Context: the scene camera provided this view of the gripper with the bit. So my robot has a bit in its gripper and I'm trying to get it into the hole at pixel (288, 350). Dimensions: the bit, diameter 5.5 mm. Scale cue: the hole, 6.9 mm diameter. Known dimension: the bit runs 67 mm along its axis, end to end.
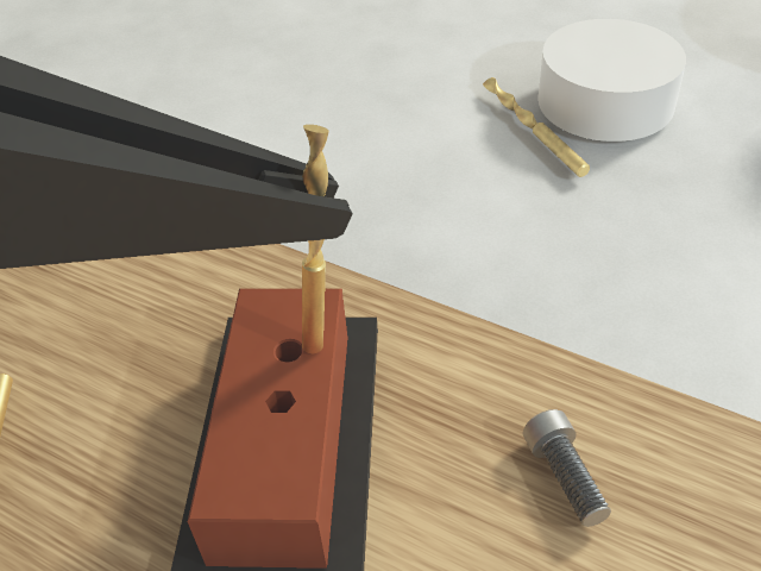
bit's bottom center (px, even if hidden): (312, 346)
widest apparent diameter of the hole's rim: 27 px
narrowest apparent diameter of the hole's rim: 20 px
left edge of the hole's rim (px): (275, 352)
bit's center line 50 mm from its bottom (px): (314, 195)
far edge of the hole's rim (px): (286, 340)
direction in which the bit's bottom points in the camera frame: [-0.07, 0.71, 0.70]

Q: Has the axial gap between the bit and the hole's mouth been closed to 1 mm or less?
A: yes
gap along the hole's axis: 0.4 mm
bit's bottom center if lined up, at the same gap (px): (288, 349)
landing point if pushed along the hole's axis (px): (312, 347)

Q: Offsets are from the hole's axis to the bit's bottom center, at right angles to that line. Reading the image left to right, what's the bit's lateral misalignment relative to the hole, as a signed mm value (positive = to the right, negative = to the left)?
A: +6.2 mm

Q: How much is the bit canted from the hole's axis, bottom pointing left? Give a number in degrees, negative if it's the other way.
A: 6

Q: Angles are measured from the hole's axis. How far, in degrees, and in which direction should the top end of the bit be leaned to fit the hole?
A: 6° to the left
